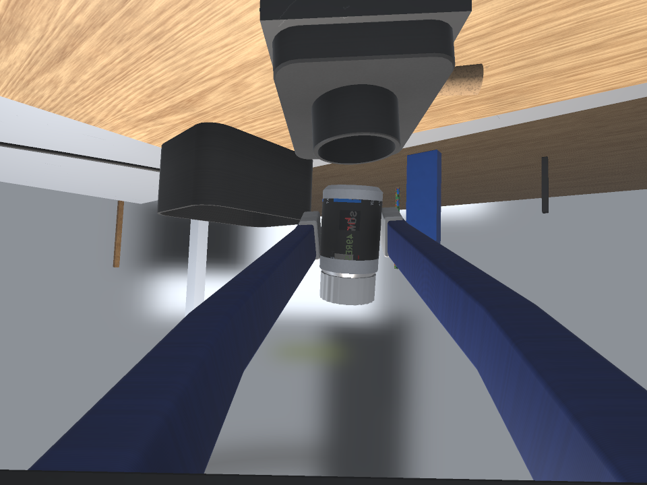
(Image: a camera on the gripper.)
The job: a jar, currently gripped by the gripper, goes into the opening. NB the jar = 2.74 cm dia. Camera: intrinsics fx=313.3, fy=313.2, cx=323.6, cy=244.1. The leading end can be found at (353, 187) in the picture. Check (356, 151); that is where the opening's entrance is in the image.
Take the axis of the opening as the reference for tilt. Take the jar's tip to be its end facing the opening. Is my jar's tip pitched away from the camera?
No.
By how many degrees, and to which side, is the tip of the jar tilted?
6° to the right
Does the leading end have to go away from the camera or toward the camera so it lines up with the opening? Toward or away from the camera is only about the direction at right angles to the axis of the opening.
Away
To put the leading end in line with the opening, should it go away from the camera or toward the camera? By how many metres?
0.0035 m away
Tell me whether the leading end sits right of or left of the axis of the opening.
Left
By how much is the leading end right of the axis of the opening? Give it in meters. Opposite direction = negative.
-0.0022
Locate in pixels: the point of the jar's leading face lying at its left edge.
(327, 186)
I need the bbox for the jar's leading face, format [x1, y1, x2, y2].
[327, 184, 378, 189]
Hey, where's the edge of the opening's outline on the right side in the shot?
(395, 148)
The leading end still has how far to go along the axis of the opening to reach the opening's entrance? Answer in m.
0.0180 m
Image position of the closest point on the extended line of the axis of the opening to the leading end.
(357, 188)
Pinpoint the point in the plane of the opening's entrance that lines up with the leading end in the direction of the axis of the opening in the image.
(351, 148)
